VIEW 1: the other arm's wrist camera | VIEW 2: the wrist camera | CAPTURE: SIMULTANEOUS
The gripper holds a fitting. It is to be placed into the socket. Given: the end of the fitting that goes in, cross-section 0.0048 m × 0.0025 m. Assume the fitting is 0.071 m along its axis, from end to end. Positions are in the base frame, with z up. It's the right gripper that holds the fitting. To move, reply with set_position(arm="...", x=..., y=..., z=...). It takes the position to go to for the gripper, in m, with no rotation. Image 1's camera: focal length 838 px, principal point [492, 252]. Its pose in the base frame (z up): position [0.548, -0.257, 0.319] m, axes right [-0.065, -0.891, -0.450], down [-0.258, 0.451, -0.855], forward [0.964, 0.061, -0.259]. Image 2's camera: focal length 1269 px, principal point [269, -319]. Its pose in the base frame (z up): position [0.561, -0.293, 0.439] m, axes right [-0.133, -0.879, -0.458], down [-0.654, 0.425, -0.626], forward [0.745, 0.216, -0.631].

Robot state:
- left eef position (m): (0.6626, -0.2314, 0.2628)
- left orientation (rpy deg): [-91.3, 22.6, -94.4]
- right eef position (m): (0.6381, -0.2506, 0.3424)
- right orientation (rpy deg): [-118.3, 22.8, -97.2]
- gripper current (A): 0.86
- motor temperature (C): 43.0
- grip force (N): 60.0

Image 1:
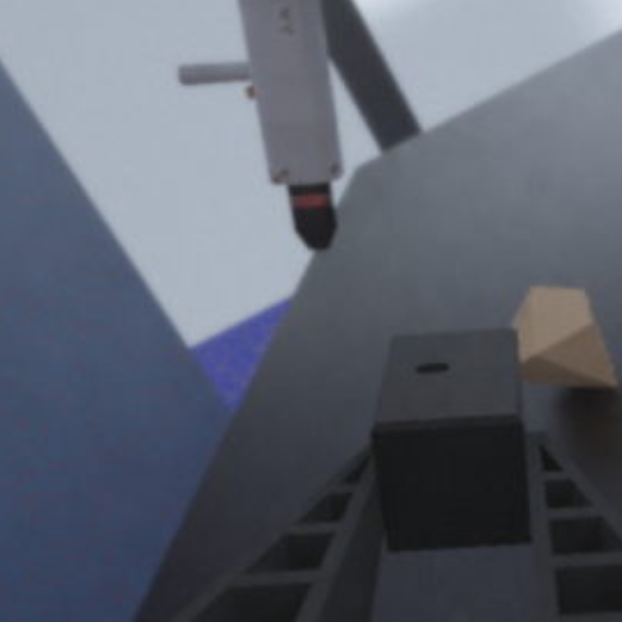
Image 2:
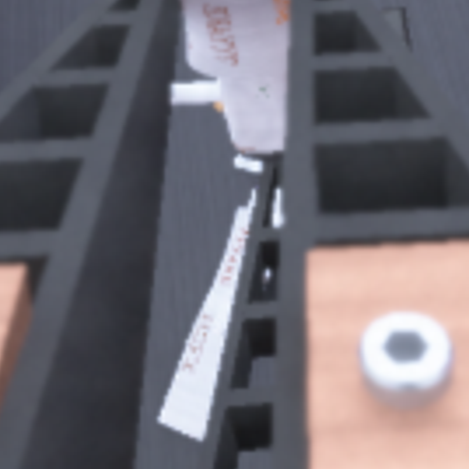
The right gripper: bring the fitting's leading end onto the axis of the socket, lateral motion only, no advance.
set_position(arm="right", x=0.6578, y=-0.2608, z=0.3406)

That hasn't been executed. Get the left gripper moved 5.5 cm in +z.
set_position(arm="left", x=0.6626, y=-0.2314, z=0.3178)
